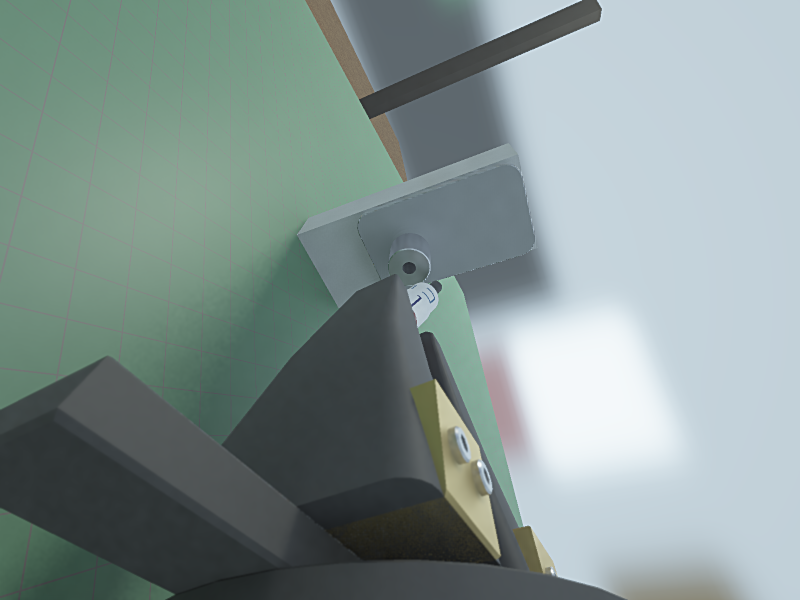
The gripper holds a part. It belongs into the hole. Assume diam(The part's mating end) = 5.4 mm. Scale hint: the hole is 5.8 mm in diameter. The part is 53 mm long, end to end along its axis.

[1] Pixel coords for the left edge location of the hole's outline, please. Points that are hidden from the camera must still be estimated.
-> [402, 268]
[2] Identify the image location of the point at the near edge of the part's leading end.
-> [436, 280]
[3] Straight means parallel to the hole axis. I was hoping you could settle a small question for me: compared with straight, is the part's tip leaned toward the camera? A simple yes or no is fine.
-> No
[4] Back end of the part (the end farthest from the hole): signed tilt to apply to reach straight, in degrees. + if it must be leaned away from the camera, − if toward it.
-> 13.0°
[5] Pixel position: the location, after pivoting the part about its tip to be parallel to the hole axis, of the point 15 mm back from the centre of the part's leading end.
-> [437, 306]
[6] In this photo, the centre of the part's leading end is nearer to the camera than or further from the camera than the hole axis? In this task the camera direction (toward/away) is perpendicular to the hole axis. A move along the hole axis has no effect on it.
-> further
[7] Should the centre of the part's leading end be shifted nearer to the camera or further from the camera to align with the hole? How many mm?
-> 7.2 mm nearer
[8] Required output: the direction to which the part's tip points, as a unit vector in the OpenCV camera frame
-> [0.42, -0.33, 0.85]
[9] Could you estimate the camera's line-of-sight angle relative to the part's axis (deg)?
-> 26.7
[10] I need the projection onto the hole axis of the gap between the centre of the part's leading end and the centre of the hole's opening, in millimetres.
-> 3.0
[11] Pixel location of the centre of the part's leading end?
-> [436, 286]
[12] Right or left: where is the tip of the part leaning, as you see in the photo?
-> right
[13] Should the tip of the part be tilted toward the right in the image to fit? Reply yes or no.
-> no
